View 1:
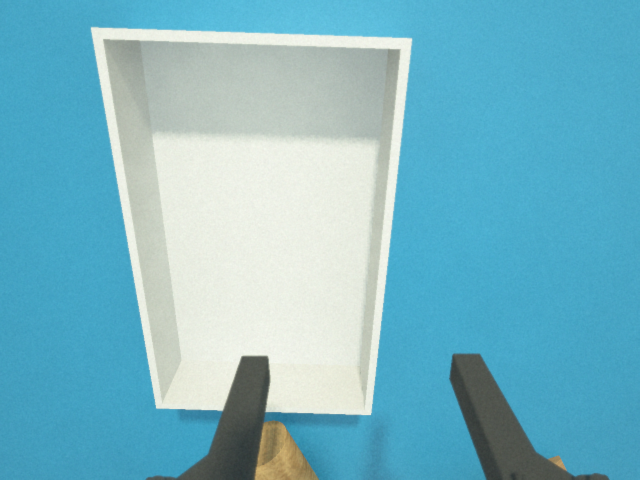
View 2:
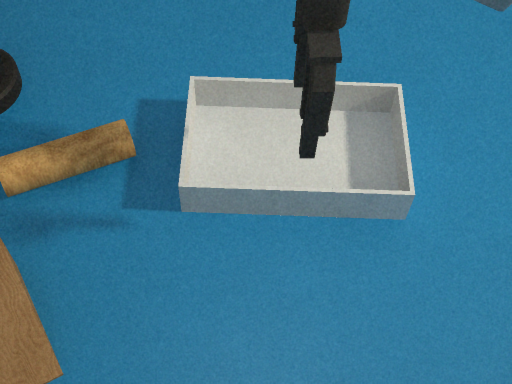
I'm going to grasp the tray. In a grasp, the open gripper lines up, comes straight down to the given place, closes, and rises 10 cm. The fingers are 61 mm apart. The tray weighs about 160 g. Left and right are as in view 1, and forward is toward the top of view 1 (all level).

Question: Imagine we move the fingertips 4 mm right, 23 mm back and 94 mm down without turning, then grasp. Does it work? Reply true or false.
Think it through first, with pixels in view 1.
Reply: Open fingertips: [298, 284] and [408, 283]
Their height above the table: 22 mm
Way in: clear.
The fingers overlap it by 19 mm from their tips.
Width at the pads: 4 mm
Once gripped, the pads press on it head-on.
Weight: about 160 g
Center of mass: [265, 236], 66 mm horizontally from the middle of where it's gripped
The pads can hold that.
Answer: true
